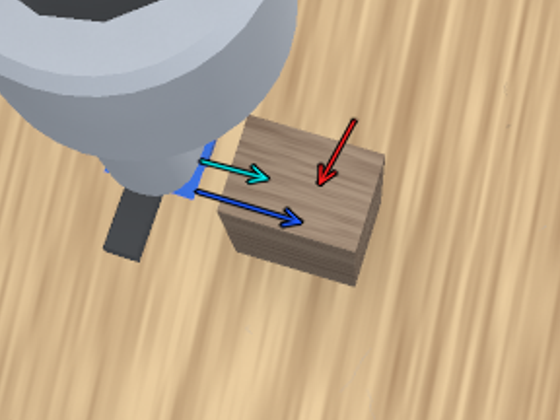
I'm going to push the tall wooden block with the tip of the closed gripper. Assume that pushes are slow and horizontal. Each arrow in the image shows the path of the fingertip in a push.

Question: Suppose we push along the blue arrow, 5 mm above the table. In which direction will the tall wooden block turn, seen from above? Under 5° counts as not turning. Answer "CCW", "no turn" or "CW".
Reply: no turn
